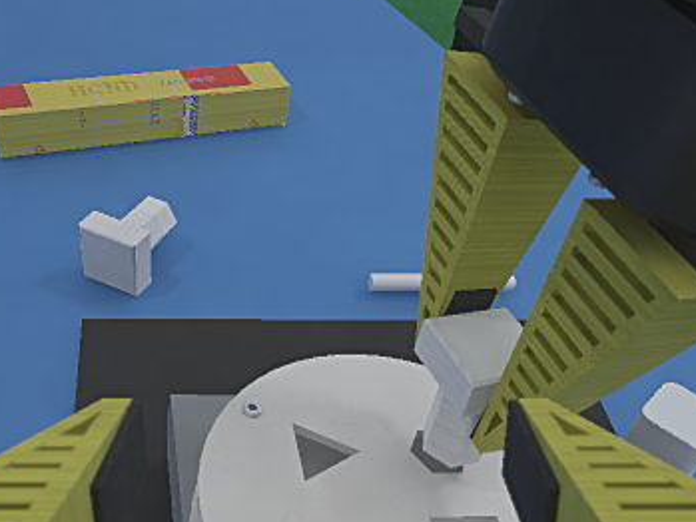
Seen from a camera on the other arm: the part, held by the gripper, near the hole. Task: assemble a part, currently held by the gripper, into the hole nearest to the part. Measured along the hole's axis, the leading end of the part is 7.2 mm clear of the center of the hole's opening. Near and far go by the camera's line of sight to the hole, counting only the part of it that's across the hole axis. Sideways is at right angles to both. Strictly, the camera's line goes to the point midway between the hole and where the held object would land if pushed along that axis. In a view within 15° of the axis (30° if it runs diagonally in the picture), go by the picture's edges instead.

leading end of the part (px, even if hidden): (450,445)
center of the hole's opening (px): (439,451)
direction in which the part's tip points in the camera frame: [-0.17, 0.72, 0.67]
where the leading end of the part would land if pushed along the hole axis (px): (443,459)
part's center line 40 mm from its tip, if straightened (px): (495,355)
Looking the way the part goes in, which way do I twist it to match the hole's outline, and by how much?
Clockwise, 12°
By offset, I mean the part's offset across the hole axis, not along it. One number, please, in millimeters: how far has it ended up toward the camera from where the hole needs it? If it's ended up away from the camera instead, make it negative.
+2.7 mm
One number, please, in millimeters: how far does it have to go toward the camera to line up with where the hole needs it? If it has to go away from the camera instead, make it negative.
-2.7 mm
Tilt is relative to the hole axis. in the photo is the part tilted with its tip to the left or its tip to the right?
right
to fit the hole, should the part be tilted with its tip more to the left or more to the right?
left
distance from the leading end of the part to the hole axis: 3.5 mm
